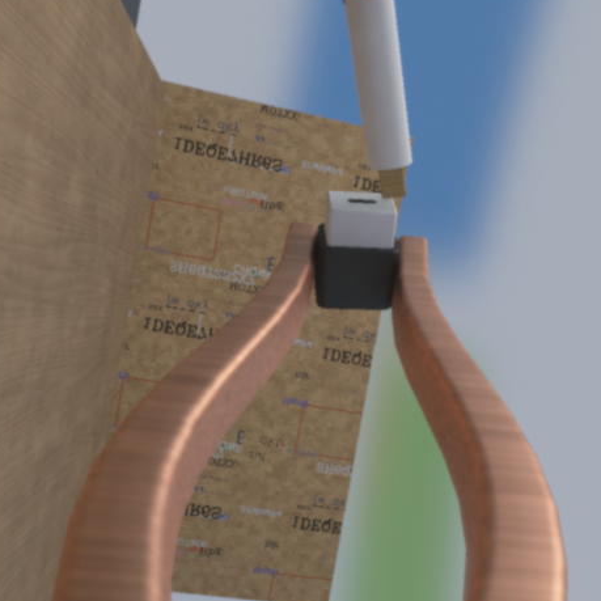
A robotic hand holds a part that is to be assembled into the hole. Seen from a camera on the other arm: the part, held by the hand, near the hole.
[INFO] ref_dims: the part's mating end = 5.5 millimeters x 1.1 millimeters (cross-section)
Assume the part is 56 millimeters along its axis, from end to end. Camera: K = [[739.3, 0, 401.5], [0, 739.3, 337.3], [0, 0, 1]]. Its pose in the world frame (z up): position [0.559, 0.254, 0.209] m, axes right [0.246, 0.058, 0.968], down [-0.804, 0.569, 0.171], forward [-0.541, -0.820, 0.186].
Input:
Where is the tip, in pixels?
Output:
[394, 197]
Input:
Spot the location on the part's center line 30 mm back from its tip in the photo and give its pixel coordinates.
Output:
[375, 53]
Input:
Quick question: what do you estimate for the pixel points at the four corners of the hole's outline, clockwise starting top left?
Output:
[348, 199], [374, 200], [375, 203], [348, 201]
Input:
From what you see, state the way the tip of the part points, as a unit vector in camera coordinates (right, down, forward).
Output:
[0.12, 0.84, 0.53]
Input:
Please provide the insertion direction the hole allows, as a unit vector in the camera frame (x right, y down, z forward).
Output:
[-0.12, 0.82, 0.56]
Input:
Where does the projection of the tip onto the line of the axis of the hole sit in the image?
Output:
[362, 195]
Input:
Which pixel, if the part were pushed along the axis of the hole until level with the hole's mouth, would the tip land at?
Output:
[393, 203]
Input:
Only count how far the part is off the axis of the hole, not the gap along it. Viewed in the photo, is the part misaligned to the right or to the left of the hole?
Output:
Right
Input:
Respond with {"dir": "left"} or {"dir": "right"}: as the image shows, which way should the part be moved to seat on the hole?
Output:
{"dir": "left"}
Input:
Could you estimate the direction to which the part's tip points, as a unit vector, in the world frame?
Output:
[-0.93, 0.05, 0.35]
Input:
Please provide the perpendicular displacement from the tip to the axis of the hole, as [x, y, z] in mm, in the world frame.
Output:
[-0.9, 0.6, -6.9]
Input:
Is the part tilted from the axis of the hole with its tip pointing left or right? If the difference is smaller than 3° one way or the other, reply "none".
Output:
Right
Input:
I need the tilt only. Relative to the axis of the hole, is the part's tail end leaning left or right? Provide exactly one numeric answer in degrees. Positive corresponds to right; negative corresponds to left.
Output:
-14
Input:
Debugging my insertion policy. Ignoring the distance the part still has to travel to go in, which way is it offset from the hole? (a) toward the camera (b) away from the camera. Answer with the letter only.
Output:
b
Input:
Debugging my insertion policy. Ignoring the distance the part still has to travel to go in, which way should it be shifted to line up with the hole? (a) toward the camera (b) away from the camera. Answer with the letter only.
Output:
a
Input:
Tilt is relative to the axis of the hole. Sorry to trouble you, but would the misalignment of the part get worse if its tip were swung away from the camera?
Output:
No
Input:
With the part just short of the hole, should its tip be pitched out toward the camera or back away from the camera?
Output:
Back away from the camera
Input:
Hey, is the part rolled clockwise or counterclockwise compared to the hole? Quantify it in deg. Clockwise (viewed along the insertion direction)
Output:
Clockwise, 9°
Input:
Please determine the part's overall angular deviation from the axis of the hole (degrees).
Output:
14°
